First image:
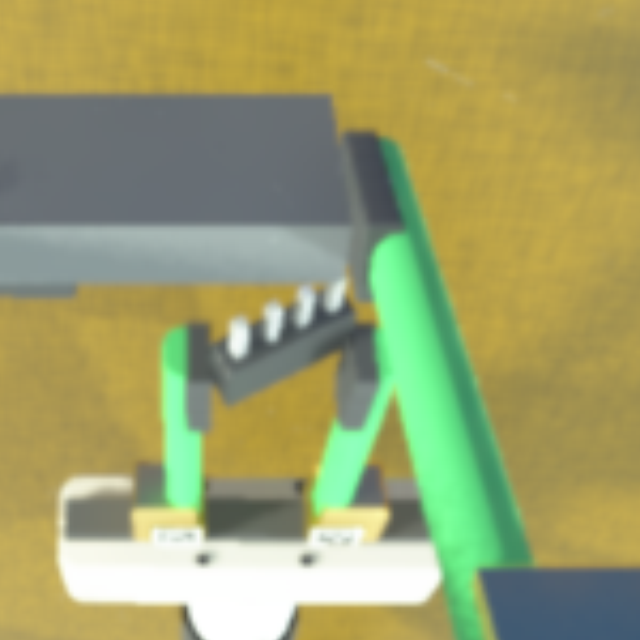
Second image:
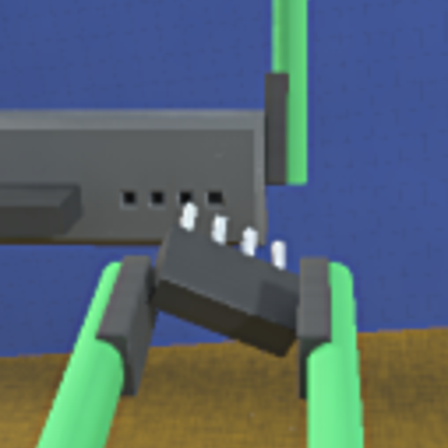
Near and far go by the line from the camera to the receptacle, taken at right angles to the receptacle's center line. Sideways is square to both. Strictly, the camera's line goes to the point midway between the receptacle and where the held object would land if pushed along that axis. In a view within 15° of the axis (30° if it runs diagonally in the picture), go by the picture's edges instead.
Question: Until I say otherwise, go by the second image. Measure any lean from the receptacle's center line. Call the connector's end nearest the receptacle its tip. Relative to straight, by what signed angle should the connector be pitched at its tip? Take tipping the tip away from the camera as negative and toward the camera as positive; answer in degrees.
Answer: -15°

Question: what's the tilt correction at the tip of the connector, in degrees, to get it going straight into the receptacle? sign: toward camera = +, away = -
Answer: -15°

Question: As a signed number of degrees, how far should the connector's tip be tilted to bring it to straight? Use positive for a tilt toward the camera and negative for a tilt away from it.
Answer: -15°

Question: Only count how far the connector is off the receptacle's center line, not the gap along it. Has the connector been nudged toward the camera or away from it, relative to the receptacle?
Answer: Toward it

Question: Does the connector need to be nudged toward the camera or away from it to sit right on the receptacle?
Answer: Away from it

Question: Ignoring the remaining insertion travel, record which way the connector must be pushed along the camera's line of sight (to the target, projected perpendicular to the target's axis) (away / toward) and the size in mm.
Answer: Away, 8.2 mm

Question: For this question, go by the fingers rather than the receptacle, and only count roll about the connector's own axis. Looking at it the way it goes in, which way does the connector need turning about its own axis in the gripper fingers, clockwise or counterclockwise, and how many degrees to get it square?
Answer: 27° counterclockwise

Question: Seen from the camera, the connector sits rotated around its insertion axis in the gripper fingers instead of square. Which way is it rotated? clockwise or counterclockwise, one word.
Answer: clockwise

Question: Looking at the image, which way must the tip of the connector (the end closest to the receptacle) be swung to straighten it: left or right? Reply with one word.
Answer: right

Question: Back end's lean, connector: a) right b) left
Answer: a

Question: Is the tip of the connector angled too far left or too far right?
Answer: Too far left

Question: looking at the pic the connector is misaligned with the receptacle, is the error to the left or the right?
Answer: to the right

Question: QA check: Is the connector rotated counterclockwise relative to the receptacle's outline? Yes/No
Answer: No

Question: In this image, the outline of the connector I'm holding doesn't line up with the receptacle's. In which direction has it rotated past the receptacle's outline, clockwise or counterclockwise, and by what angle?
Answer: Clockwise, 27°.

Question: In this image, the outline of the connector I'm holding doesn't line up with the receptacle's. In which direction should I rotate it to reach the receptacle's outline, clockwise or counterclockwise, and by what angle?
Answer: Counterclockwise, 27°.
